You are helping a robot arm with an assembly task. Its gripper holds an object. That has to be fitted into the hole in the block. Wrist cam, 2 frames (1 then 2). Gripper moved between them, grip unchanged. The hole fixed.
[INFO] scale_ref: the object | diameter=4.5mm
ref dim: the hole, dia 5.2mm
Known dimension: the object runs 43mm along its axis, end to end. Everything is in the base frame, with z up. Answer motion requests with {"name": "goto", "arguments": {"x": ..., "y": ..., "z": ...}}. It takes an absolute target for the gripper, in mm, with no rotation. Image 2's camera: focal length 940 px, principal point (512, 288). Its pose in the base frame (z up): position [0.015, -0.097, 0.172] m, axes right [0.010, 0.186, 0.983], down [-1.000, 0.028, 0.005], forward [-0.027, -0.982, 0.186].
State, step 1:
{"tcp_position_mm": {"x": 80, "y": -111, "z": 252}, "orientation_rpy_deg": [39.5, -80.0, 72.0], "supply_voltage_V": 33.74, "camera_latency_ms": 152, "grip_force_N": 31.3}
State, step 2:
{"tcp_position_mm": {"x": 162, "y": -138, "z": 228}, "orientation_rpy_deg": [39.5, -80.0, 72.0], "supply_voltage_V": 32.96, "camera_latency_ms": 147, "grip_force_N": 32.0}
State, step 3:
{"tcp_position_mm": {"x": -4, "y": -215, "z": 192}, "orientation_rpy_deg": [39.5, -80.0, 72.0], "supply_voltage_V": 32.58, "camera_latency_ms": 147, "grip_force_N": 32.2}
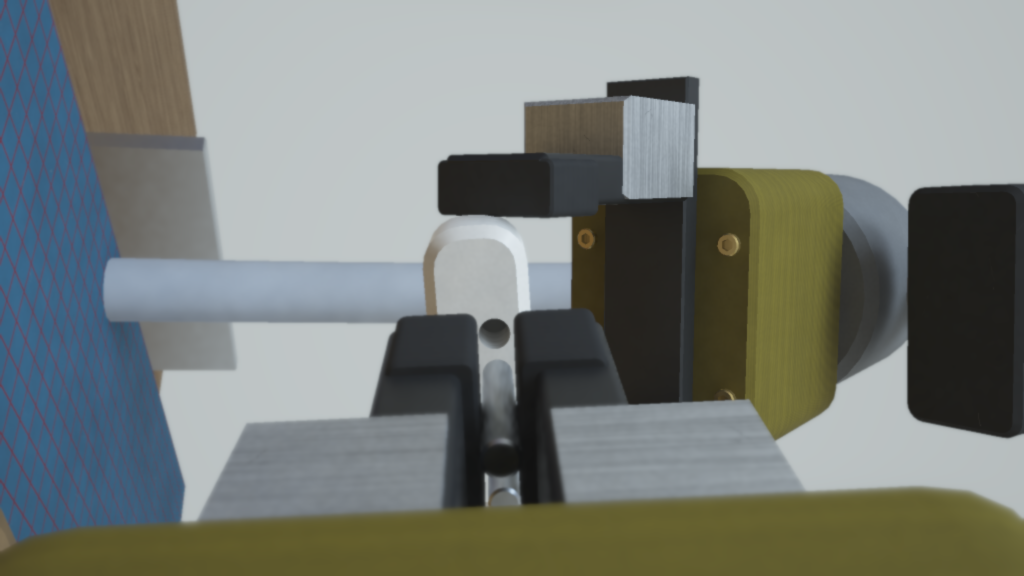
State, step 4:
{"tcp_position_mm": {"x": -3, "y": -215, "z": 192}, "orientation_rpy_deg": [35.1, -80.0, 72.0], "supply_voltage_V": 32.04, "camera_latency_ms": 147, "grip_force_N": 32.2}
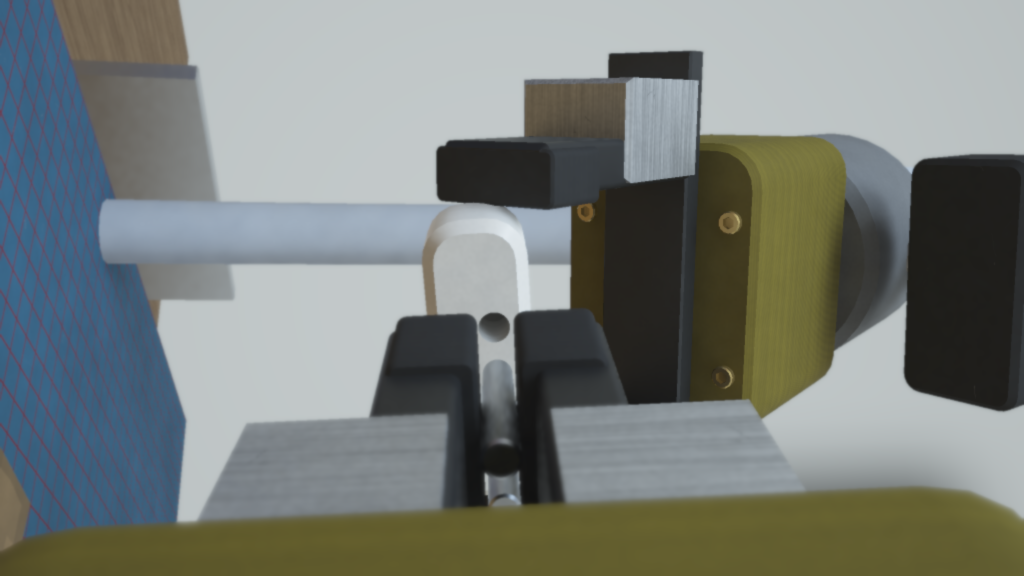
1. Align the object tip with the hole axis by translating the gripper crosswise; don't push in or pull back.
{"name": "goto", "arguments": {"x": -1, "y": -214, "z": 192}}
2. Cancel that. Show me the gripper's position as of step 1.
{"x": 80, "y": -111, "z": 252}
